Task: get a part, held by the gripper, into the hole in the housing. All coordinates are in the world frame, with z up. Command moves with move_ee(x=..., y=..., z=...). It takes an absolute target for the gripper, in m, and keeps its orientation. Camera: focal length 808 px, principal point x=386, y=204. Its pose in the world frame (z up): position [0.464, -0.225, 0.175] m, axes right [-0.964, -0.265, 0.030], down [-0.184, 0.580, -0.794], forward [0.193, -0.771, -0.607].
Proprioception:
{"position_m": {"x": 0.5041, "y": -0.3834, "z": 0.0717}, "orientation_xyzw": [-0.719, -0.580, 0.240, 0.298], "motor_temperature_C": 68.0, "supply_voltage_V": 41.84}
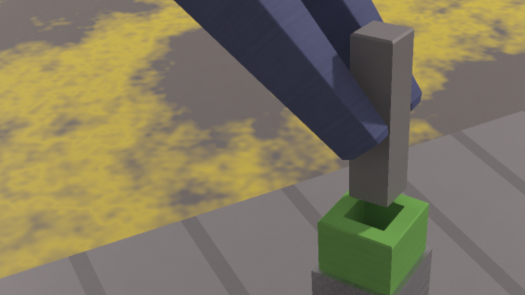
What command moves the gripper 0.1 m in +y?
move_ee(x=0.5041, y=-0.2834, z=0.0717)
